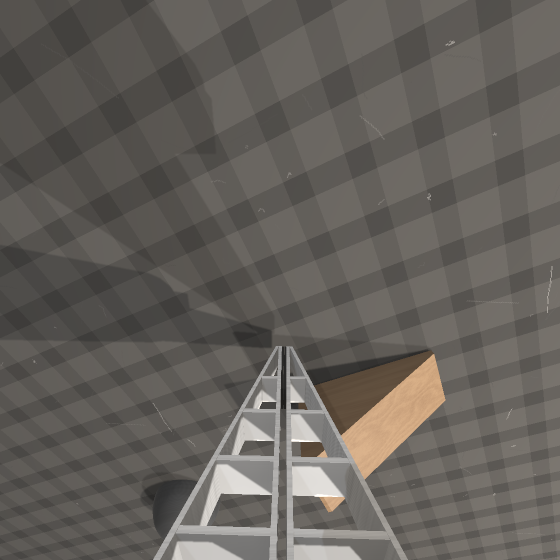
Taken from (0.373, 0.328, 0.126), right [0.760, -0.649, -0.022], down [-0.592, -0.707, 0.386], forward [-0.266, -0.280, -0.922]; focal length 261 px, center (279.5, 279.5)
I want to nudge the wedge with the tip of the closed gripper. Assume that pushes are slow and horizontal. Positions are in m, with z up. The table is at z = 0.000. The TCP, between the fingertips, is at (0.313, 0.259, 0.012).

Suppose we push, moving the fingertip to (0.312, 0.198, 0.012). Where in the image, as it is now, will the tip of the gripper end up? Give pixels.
(346, 419)

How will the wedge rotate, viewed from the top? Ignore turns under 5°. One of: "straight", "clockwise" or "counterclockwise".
counterclockwise
